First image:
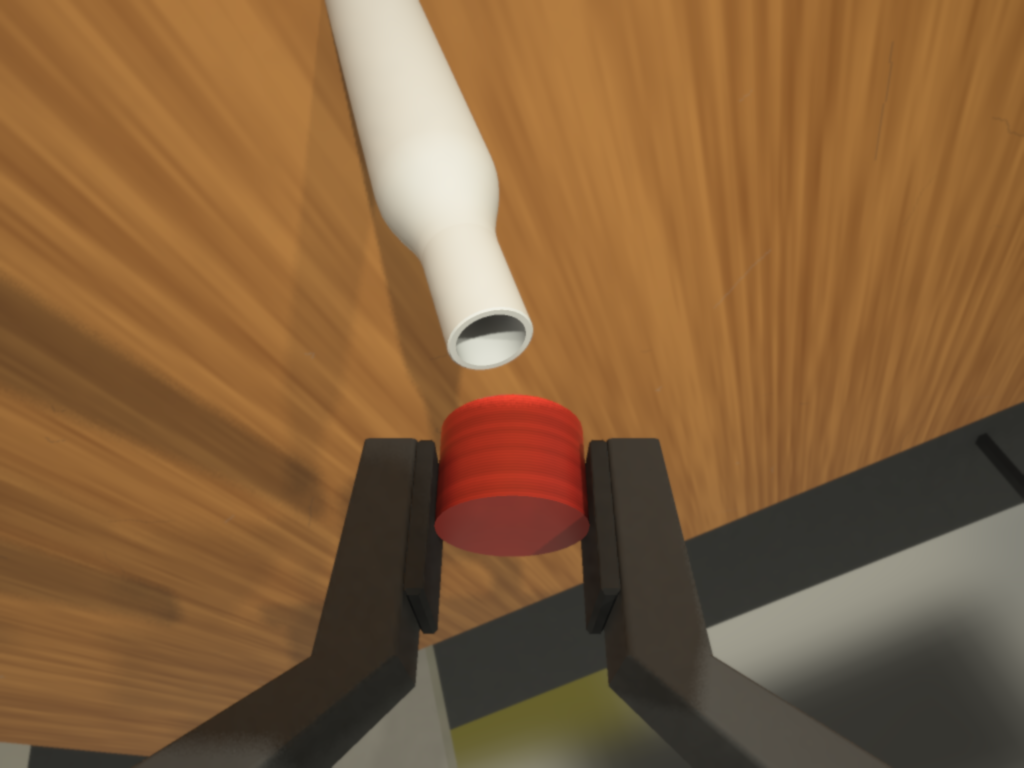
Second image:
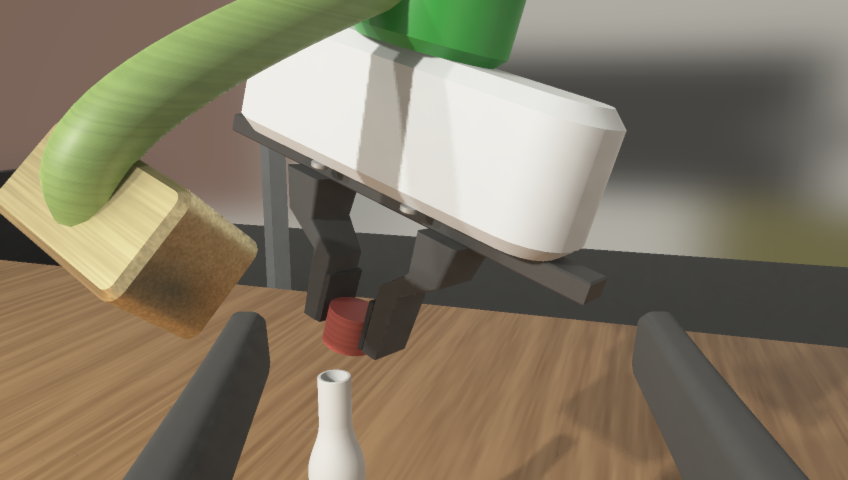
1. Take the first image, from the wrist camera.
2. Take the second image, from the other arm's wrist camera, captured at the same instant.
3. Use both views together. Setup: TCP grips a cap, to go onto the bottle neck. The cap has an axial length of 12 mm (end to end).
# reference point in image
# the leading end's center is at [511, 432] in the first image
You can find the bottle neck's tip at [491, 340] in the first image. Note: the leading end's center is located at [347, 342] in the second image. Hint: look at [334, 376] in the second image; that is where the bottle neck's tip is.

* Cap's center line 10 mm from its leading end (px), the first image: [511, 513]
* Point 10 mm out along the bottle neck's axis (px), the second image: [333, 345]
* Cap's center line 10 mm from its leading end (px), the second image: [354, 314]
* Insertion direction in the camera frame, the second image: [0.00, 0.98, 0.21]
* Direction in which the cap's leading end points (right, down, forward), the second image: [-0.26, 0.91, 0.32]
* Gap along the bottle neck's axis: 9.0 mm
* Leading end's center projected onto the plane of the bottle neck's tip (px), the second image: [348, 369]
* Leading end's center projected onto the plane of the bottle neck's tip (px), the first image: [492, 374]

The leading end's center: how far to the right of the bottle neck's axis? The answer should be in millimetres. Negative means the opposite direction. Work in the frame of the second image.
4.3

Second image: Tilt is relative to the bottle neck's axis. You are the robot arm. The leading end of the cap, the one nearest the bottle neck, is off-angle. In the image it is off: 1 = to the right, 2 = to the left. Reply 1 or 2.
2

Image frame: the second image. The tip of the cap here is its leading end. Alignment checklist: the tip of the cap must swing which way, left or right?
right

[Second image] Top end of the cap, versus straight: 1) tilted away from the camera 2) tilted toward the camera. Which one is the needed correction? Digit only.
1

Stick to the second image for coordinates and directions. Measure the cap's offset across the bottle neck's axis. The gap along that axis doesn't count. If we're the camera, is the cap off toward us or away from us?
away from us

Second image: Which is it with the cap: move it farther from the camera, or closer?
Move it closer to the camera, 4.2 mm.

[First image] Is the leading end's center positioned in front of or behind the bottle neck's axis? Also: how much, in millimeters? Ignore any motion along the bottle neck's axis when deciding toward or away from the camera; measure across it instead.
Behind, 5.9 mm

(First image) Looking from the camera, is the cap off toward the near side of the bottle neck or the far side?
Far side
